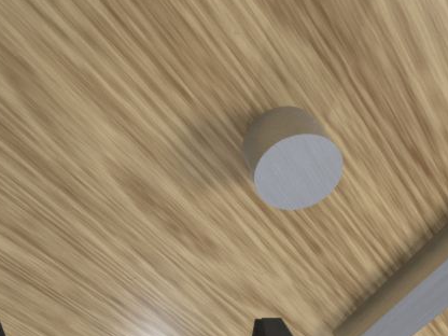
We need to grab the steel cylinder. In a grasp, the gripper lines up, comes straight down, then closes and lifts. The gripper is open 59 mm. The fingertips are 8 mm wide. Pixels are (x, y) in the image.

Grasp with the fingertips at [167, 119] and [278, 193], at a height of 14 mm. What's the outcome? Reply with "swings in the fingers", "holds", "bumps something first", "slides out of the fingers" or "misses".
bumps something first
